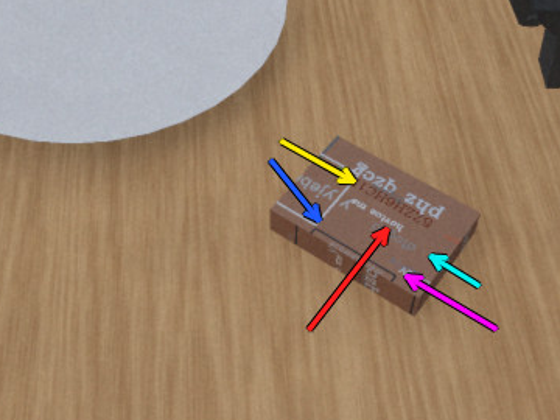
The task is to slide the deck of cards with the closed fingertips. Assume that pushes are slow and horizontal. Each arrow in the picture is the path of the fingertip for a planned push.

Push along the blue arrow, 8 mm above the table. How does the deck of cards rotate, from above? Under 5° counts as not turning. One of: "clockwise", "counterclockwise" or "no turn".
counterclockwise
